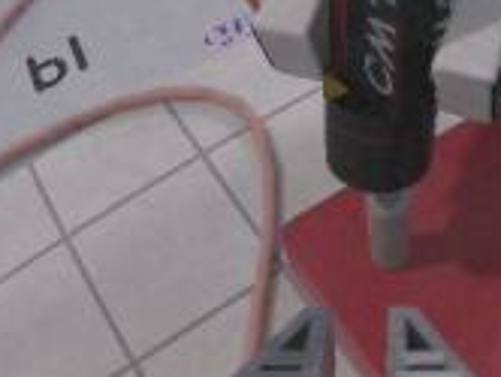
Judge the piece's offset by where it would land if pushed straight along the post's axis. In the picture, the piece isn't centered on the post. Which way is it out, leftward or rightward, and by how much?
Leftward, 1 mm
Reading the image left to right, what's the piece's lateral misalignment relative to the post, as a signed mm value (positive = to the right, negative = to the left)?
-1 mm
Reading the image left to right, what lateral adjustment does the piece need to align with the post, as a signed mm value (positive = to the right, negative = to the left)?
+1 mm
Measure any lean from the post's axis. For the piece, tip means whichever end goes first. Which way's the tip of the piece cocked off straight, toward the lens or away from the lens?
Toward
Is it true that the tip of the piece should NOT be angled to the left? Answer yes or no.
yes
